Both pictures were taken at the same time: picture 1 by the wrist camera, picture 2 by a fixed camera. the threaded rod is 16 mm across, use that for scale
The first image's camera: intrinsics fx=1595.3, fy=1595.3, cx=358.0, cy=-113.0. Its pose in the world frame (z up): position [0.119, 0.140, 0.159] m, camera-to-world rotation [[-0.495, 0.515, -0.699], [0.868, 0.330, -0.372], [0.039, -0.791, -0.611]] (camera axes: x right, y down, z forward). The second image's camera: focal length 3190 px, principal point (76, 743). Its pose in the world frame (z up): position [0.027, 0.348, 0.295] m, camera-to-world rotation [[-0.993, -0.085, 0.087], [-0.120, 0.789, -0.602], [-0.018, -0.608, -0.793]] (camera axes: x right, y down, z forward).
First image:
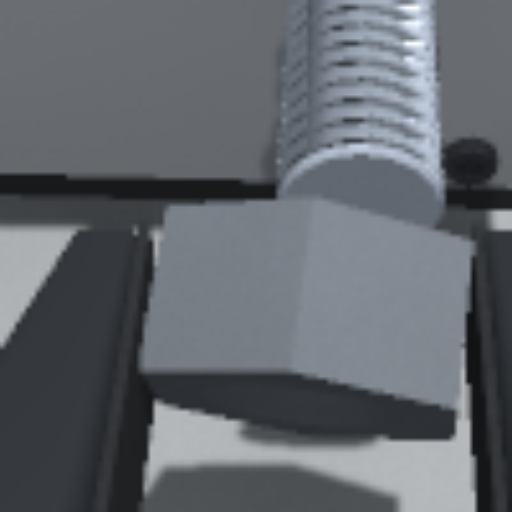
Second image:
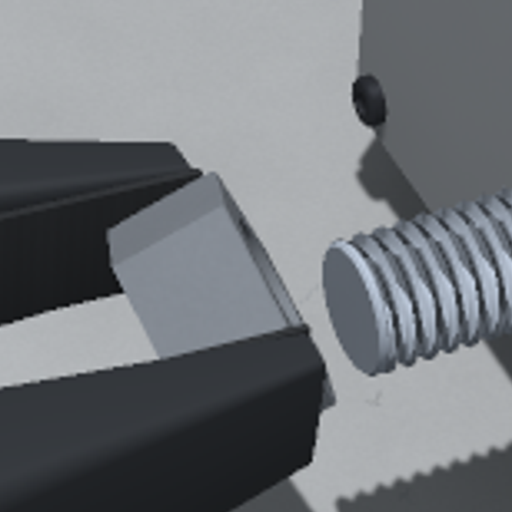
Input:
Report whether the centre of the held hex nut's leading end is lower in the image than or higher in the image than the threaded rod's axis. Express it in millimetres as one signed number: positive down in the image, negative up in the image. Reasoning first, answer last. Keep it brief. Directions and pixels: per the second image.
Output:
Leading end at (276, 285), threaded rod at (350, 310)
Gap along the axis ≈ 7.5 mm
Pushed straight on, it lands at (338, 266)
Its miss has a component of 45.8 px up in the image
Scale that way ≈ 9.12 px/mm
Offset = 45.8 / 9.12 = 5.0 mm
So: -5.0
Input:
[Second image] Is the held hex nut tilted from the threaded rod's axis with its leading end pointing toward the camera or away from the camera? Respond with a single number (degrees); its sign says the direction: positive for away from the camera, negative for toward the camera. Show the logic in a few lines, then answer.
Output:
If it were straight, the held hex nut would be seen about 71° from end-on
It's seen about 94° from end-on
Its tail end leans 94 - 71 = 23° away from the camera, so its leading end points toward the camera
So: -23
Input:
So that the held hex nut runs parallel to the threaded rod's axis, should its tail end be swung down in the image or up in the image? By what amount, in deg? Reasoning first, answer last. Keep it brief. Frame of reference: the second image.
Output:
Leading end at (276, 285)
10 mm back along its center line: (196, 330)
If it were straight, that would be at (192, 311)
The difference has a component of 18.7 px down in the image
At about 9.19 px/mm, that's 18.7 / 9.19 = 2.0 mm
Its tail end leans asin(2.0 / 10) = 12° that way, so its leading end points up in the image
So: up, 12°
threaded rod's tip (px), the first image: (360, 208)
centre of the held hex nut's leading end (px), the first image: (323, 246)
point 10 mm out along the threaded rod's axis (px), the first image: (360, 297)
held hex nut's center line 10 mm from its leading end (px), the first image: (307, 363)
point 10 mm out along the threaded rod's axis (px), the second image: (267, 336)
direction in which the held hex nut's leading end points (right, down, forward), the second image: [0.87, -0.46, -0.19]
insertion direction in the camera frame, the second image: [0.92, -0.32, 0.22]
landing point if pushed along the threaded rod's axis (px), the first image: (324, 180)
